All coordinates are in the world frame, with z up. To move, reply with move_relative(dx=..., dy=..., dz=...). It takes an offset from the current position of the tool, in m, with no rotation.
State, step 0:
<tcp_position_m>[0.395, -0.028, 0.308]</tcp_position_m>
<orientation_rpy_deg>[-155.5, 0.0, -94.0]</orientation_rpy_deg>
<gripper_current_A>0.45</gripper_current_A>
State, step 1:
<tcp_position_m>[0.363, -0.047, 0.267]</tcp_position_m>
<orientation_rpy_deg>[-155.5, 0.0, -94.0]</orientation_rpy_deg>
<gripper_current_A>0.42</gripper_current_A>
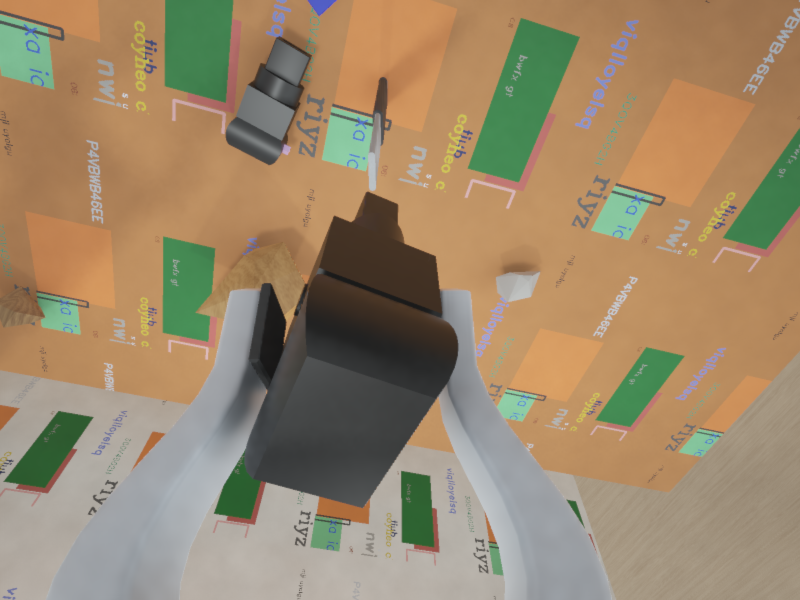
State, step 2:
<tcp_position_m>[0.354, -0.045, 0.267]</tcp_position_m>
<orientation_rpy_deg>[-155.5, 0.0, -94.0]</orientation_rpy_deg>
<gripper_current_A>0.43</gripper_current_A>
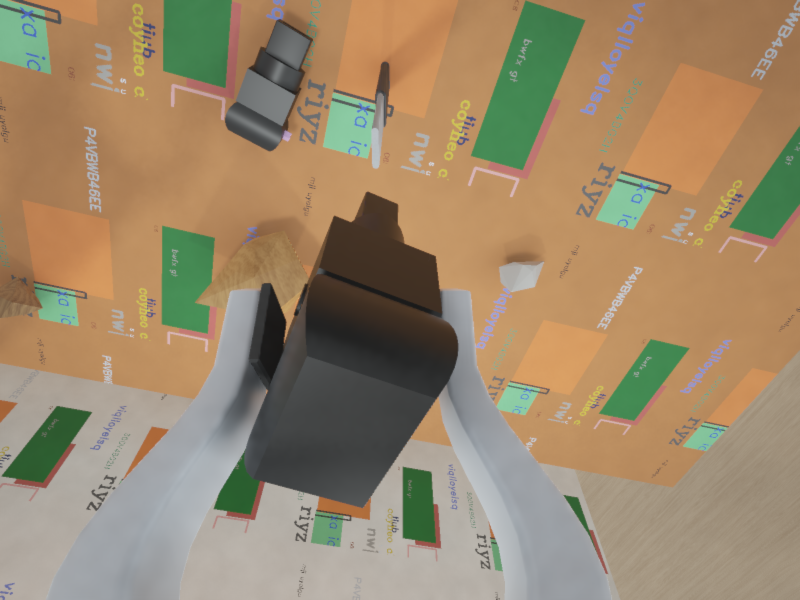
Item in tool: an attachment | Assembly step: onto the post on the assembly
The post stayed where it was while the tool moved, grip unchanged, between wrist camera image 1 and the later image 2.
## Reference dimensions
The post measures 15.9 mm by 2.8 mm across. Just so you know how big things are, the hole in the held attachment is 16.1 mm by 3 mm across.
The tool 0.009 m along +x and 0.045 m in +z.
move_relative(dx=0.009, dy=0.000, dz=0.045)
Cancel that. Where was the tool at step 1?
[0.363, -0.047, 0.267]
